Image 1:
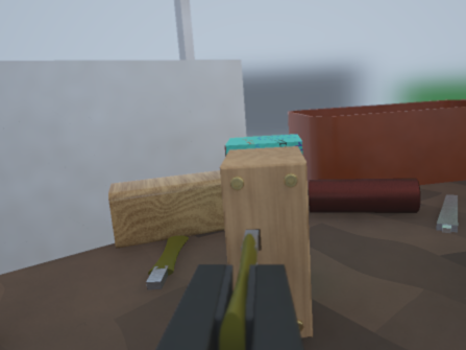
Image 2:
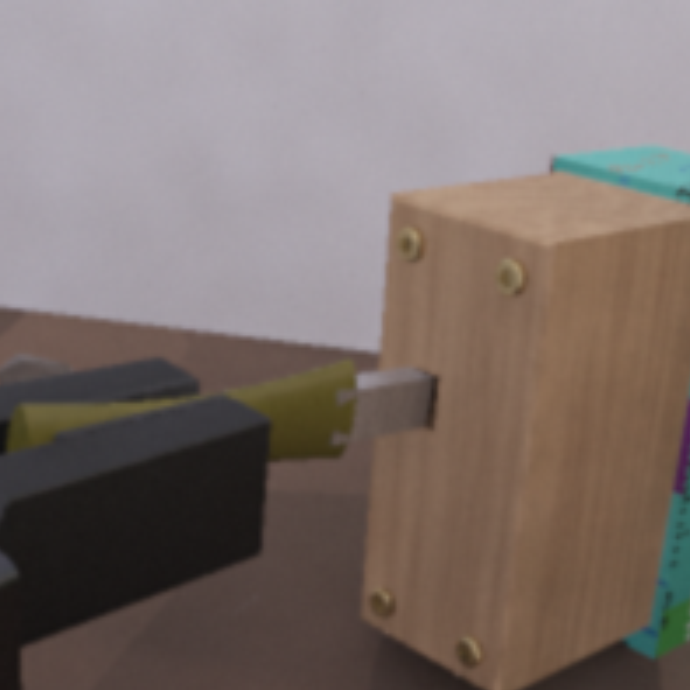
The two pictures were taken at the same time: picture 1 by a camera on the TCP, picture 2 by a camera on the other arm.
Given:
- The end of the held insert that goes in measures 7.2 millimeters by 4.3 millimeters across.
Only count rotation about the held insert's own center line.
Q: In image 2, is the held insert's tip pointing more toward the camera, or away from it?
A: away
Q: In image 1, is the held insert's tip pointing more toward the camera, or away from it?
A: away
